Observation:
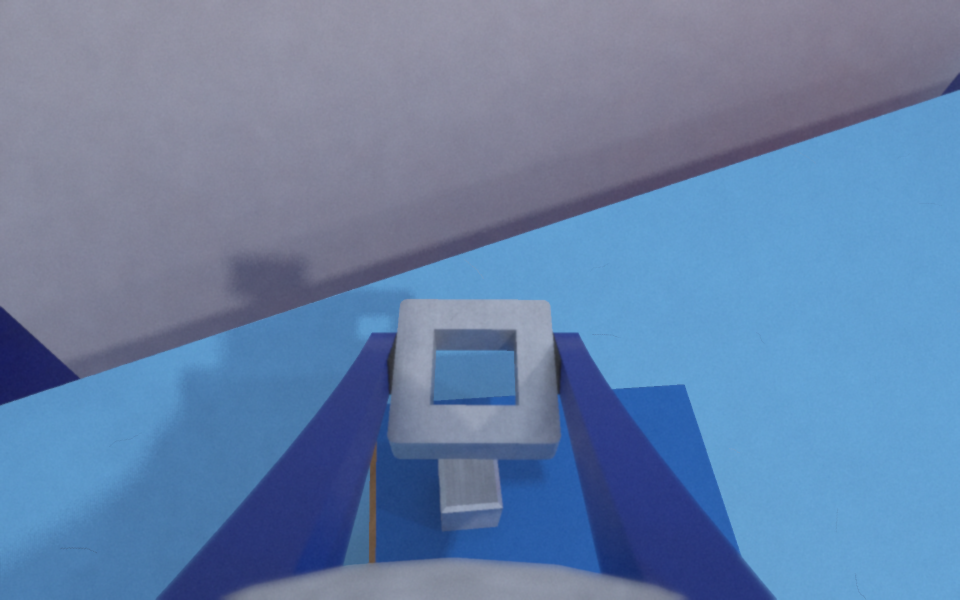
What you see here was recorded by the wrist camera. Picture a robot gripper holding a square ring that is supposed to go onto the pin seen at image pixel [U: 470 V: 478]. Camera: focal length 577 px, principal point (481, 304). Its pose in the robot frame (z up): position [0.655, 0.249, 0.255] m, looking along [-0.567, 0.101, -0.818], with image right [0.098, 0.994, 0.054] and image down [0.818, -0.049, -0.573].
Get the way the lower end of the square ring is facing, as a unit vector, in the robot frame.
[-0.01, 0.04, -1.00]

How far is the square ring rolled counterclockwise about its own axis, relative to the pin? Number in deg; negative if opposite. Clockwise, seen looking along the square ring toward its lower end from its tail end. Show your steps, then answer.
Across its lower end, its midline runs from (398, 385) to (550, 386)
Matched to the pin, that would run from (398, 392) to (549, 379)
So it's rolled about 6° clockwise
=> -6

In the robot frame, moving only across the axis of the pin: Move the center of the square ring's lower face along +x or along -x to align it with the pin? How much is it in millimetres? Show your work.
Move right ≈ 1.3 mm, along [0.19, 0.98, 0.00]
Move to the far side ≈ -17.9 mm, along [-0.98, 0.19, 0.00]
x: 1.3 × 0.19 + -17.9 × -0.98 = 17.8 mm
=> +x, 17.8 mm

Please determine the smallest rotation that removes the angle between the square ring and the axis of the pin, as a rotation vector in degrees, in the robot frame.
[-3, 0, 0]

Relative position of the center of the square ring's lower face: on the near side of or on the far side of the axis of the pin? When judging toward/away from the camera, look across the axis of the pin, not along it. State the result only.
far side

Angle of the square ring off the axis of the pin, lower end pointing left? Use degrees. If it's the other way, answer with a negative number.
-2

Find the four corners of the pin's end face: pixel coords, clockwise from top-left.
(443, 456), (492, 452), (498, 502), (446, 506)

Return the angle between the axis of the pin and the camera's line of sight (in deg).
18 degrees

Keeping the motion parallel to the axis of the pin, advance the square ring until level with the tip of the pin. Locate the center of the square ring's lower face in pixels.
(472, 411)
